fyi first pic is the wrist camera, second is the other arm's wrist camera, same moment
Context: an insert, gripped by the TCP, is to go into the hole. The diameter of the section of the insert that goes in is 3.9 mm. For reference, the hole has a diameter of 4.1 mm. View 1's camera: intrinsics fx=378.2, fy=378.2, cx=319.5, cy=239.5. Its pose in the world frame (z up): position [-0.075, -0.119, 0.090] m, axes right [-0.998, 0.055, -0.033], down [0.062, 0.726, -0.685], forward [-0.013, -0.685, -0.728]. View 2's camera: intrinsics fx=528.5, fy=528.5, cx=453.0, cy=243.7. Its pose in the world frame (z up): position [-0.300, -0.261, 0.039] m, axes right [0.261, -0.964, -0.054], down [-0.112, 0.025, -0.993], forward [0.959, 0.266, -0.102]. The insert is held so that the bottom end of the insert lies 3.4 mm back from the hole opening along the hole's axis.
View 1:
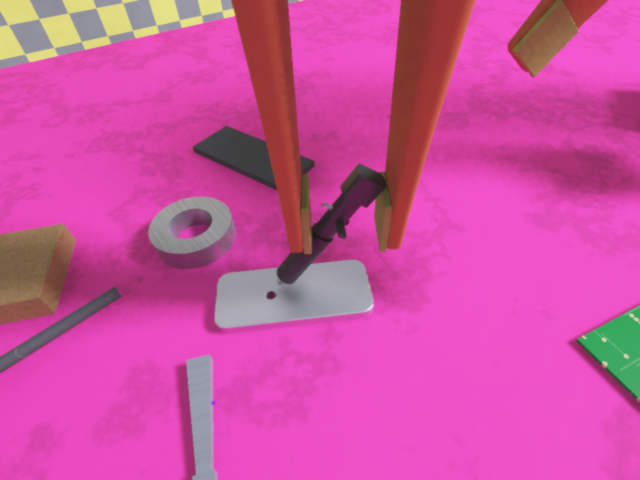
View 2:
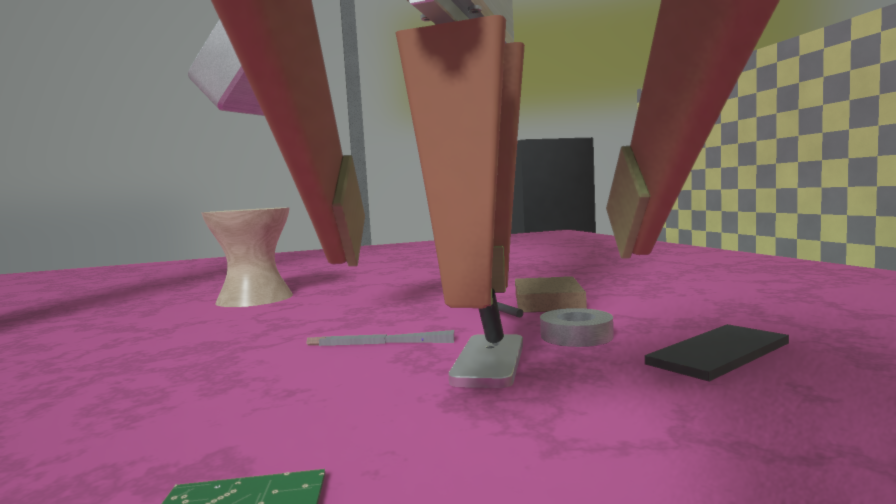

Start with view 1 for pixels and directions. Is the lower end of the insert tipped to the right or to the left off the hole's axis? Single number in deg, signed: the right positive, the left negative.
-33
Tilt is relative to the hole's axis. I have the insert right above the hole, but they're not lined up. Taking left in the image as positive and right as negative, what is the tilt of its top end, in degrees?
-33°
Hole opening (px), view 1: (270, 294)
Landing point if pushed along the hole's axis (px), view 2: (496, 349)
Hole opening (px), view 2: (490, 347)
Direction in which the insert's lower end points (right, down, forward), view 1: [-0.52, 0.60, 0.60]
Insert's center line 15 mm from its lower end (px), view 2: (491, 321)
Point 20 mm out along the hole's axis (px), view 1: (264, 263)
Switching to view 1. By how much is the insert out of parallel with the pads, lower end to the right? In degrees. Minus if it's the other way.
-34
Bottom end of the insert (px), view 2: (496, 342)
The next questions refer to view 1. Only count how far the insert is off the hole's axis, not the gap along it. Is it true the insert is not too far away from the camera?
No
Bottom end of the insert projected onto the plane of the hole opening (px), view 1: (281, 286)
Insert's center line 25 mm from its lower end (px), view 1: (312, 245)
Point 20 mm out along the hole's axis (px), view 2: (488, 306)
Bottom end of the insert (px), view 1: (280, 281)
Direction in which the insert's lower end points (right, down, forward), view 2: [0.20, 0.77, 0.61]
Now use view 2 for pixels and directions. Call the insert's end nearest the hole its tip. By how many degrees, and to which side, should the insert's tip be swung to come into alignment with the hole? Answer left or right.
7 degrees, left
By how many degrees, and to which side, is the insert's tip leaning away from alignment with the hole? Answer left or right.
7 degrees, right
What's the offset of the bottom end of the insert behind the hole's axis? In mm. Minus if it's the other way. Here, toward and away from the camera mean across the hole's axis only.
-4.9
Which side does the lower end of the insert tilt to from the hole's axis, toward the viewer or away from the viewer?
Away
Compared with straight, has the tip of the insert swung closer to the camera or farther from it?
farther
